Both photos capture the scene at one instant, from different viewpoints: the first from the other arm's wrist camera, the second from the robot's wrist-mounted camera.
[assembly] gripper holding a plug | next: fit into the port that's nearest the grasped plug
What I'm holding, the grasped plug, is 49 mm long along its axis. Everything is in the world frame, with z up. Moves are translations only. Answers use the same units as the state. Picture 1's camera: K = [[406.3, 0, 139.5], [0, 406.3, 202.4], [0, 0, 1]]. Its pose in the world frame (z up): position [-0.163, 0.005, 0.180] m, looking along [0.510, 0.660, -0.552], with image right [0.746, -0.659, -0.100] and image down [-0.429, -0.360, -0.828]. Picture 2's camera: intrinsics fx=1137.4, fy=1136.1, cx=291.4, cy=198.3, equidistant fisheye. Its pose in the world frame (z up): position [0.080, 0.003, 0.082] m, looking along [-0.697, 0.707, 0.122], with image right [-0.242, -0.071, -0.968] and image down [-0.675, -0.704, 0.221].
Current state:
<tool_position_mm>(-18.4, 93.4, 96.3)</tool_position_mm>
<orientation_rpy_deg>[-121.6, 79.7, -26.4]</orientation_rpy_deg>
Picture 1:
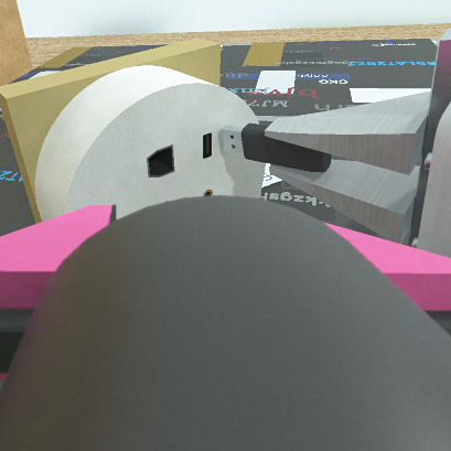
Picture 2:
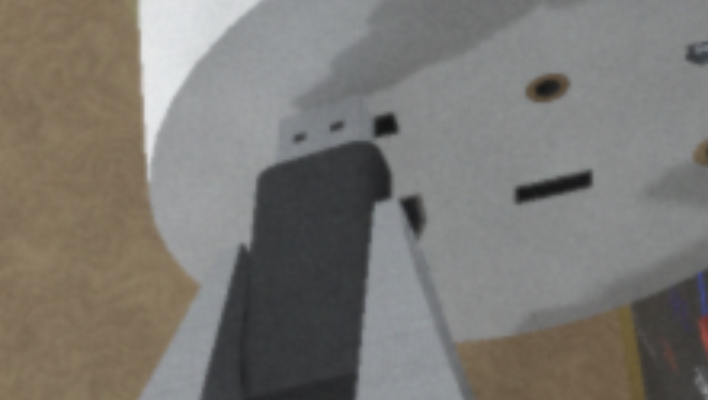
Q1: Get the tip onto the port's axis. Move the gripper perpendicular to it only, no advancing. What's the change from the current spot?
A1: (-8.3, 1.7, -2.7)
